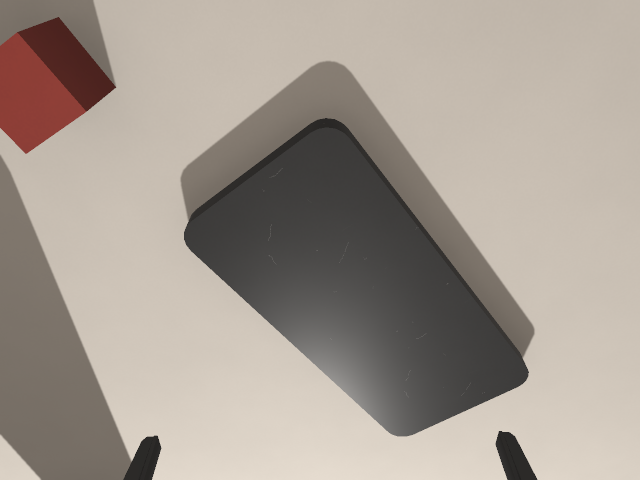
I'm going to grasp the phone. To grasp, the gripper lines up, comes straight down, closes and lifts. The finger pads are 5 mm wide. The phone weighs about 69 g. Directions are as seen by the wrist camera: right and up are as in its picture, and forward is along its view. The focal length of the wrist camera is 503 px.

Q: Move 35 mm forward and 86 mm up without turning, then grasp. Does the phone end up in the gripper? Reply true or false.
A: false

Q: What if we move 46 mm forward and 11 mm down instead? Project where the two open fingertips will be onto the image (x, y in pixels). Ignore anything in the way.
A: (203, 418) and (448, 415)

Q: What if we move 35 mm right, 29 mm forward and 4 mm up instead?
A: (306, 390) and (578, 386)

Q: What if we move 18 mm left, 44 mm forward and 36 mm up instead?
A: (146, 280) and (395, 277)
